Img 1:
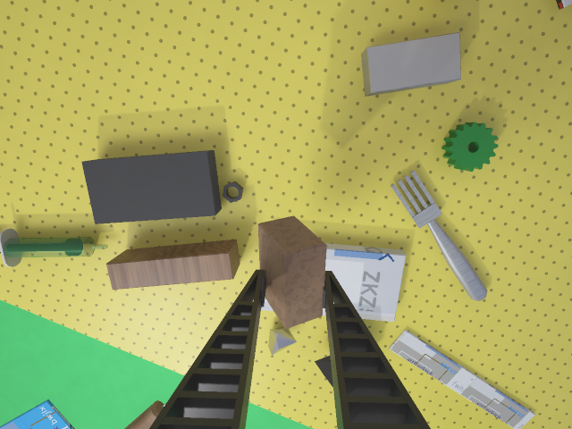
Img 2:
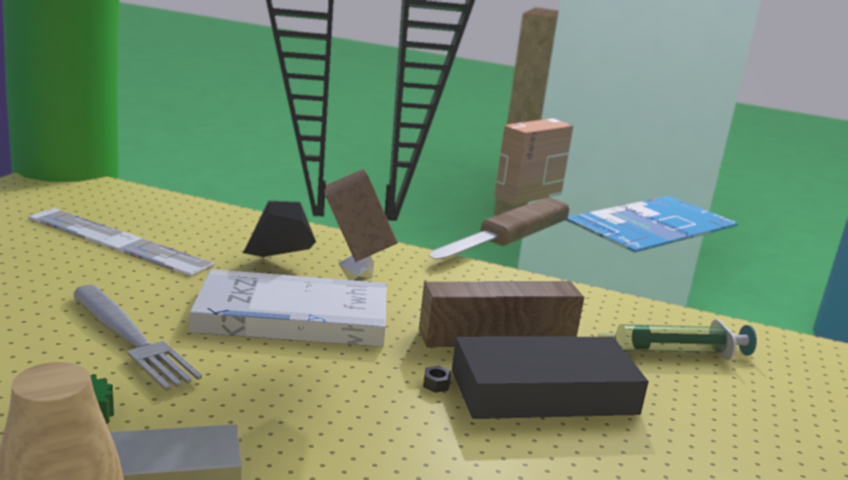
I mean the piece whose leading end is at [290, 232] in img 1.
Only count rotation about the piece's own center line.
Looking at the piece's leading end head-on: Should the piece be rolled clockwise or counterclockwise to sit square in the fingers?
clockwise
